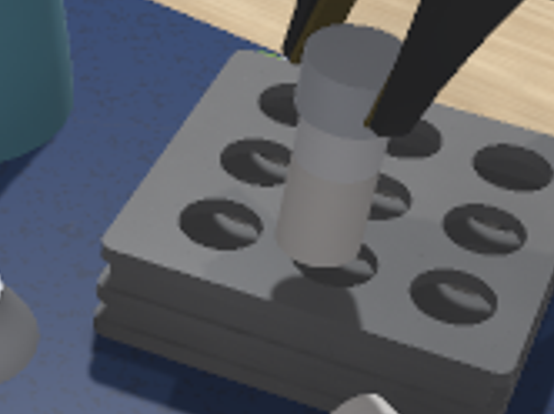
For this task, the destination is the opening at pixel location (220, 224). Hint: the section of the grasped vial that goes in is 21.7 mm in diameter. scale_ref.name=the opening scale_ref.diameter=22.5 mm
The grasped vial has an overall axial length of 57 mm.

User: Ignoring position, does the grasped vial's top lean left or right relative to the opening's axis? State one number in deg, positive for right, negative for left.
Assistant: 1
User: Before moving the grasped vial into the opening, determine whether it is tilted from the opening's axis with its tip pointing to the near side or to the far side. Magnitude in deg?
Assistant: far side, 2 deg
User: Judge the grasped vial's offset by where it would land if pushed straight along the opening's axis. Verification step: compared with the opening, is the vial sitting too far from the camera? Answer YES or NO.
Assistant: NO
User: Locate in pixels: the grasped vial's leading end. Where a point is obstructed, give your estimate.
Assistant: (317, 242)
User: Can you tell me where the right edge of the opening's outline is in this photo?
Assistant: (262, 230)
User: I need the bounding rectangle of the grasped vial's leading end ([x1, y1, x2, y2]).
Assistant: [278, 217, 355, 267]
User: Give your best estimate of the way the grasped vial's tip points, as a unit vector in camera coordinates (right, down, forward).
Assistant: [-0.06, 0.71, 0.70]
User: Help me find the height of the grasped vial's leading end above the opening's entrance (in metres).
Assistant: 0.0121 m
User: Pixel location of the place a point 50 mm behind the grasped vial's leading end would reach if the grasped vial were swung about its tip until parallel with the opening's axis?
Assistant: (350, 74)
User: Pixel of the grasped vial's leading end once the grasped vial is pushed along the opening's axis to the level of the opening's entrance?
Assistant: (309, 279)
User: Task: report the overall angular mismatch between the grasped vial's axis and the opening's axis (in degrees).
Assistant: 3 deg
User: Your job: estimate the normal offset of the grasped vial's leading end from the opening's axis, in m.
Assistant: 0.0304 m
